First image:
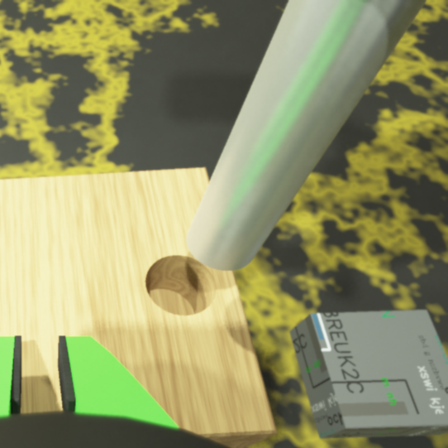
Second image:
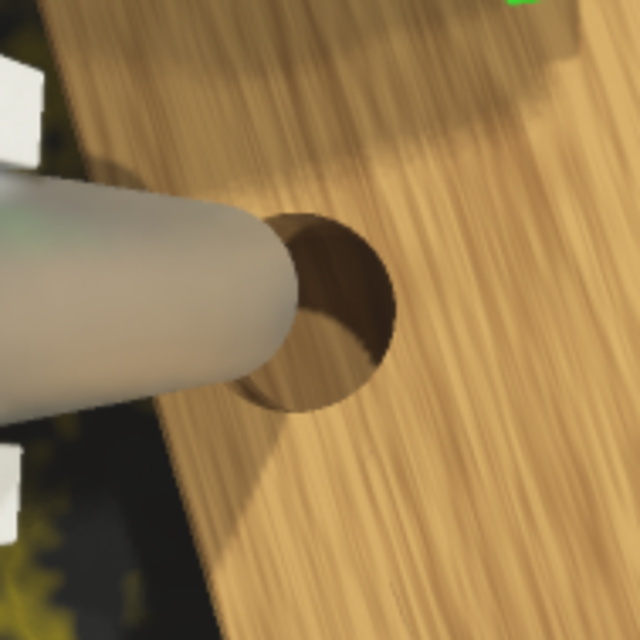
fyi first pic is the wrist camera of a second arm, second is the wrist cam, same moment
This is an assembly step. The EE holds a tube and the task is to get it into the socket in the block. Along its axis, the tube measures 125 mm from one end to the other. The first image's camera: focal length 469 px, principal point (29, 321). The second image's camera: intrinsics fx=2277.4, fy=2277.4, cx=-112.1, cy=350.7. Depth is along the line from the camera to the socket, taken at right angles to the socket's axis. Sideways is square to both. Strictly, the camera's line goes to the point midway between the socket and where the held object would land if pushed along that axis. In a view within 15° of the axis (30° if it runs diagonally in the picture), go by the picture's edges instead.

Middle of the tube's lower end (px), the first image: (220, 243)
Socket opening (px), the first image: (180, 284)
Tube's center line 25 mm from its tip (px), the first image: (255, 180)
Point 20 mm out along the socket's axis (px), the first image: (196, 253)
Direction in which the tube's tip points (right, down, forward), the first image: [0.00, 0.49, 0.87]
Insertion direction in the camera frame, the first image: [0.03, 0.42, 0.90]
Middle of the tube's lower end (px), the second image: (207, 293)
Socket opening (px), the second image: (293, 312)
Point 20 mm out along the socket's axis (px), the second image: (263, 300)
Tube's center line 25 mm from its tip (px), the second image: (154, 294)
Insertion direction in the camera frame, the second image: [0.34, 0.06, 0.94]
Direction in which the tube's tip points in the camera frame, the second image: [0.35, -0.03, 0.94]
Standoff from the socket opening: 27.4 mm
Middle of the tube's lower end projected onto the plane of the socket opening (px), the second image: (253, 310)
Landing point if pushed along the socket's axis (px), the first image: (194, 287)
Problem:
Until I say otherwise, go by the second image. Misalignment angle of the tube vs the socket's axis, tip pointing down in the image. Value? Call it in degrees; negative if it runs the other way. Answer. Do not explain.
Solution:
-5
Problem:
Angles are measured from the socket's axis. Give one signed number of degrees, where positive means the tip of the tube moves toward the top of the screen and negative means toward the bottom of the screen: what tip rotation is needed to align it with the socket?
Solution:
-5
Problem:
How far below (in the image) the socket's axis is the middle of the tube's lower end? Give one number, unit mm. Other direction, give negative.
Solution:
-0.3
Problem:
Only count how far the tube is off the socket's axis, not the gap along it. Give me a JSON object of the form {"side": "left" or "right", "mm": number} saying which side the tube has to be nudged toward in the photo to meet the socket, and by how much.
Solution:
{"side": "right", "mm": 4.9}
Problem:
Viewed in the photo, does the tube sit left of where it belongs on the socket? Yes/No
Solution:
Yes
